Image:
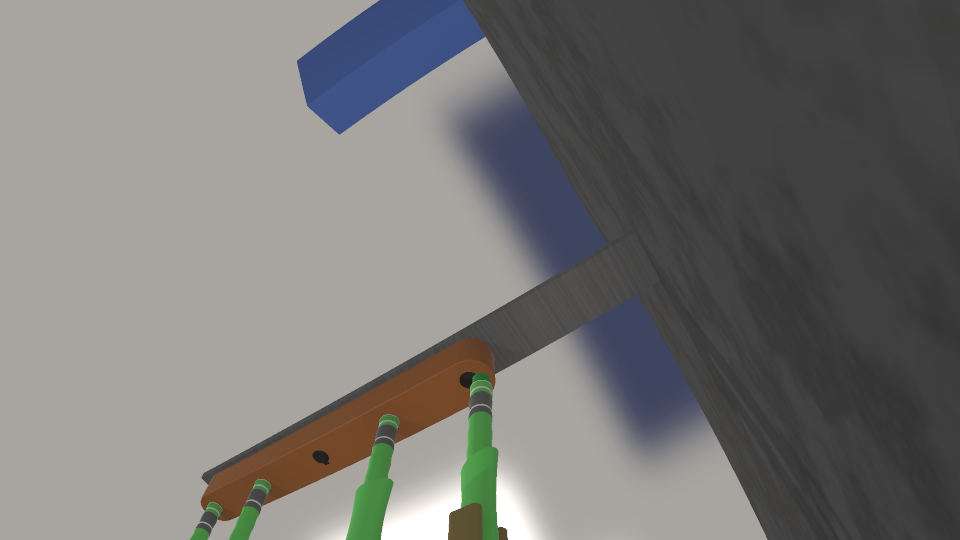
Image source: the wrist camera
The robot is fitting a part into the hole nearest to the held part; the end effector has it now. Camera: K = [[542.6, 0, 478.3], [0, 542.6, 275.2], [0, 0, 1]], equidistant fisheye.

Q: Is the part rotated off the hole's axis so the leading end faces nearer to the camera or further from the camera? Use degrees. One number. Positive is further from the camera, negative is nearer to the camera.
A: -2
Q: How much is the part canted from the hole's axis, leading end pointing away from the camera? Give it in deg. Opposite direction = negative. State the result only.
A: -2
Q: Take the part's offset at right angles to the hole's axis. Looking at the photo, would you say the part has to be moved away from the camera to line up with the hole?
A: Yes
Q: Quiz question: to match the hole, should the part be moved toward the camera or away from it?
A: Away from it
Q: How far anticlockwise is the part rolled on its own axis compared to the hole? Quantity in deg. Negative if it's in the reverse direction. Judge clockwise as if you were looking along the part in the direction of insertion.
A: 21
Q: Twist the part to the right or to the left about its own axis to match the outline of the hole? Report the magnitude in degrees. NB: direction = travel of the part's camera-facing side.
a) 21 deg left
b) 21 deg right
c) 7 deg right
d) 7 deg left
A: b
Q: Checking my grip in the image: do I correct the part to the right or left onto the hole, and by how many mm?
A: Left, 4.7 mm
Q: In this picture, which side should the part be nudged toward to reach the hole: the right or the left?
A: It should be nudged toward the left.
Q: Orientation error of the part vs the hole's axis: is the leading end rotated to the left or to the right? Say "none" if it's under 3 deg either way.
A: none
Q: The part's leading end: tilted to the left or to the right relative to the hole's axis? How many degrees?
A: right, 1 deg
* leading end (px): (481, 379)
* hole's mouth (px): (469, 380)
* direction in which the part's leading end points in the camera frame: [0.02, -0.39, 0.92]
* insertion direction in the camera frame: [0.00, -0.37, 0.93]
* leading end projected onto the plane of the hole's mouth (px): (481, 371)
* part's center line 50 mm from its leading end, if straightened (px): (481, 467)
